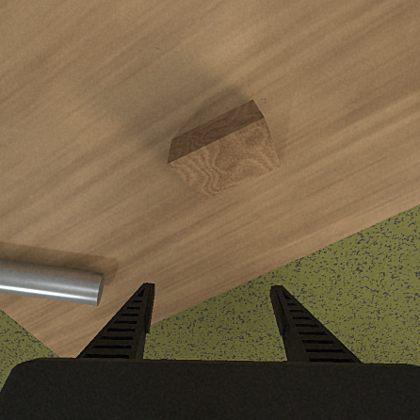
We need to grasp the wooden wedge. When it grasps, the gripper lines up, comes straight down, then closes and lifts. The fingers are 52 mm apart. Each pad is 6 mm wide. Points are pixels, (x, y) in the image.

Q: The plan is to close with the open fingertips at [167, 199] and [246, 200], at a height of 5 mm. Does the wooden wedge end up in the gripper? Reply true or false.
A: false
